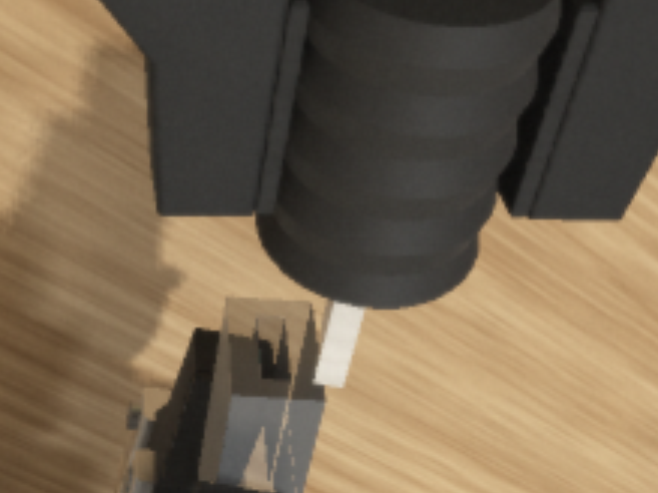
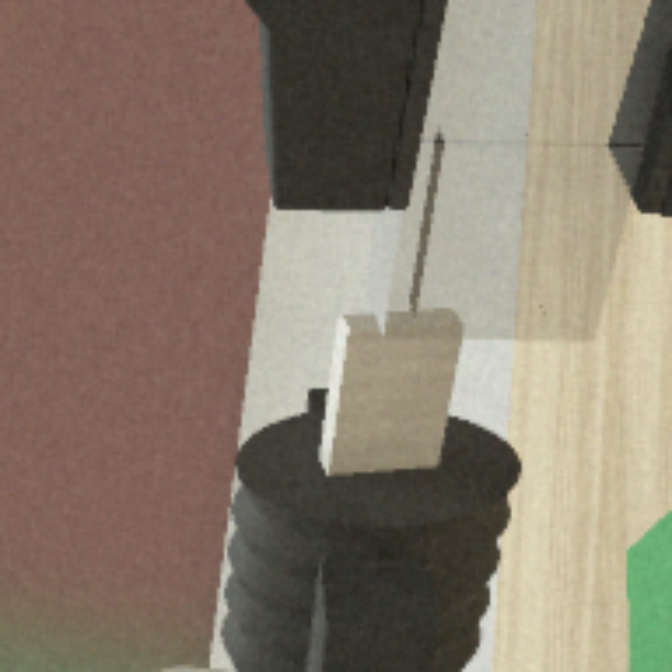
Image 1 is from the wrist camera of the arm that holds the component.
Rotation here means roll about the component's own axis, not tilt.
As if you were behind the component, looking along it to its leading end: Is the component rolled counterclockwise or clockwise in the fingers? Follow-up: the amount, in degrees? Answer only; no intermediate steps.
clockwise, 14°
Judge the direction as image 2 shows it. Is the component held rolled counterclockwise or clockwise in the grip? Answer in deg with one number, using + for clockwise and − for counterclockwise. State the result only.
-14
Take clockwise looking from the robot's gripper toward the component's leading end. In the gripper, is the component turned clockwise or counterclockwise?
clockwise
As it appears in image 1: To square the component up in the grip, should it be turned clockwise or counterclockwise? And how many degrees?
counterclockwise, 14°
